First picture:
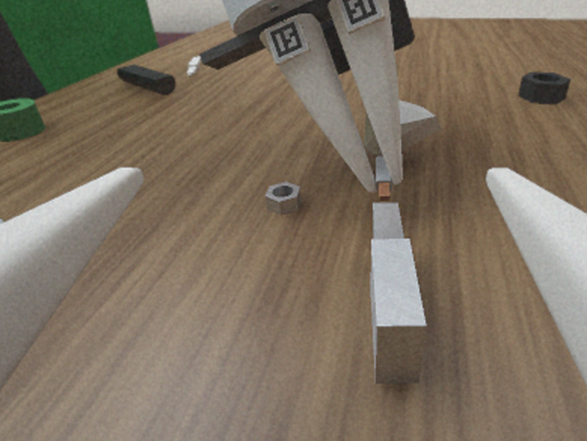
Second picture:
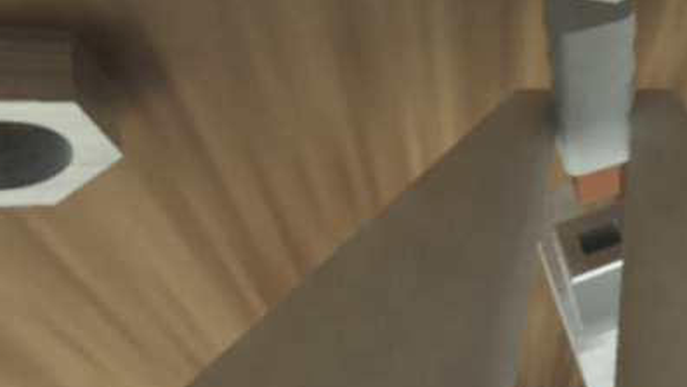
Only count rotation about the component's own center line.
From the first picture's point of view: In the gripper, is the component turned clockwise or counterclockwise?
Clockwise
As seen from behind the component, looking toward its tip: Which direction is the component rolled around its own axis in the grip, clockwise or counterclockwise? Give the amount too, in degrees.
20.1° counterclockwise
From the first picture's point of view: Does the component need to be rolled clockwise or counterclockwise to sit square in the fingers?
Counterclockwise
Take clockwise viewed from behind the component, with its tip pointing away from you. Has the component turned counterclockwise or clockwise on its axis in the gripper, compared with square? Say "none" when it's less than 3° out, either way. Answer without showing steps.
Counterclockwise
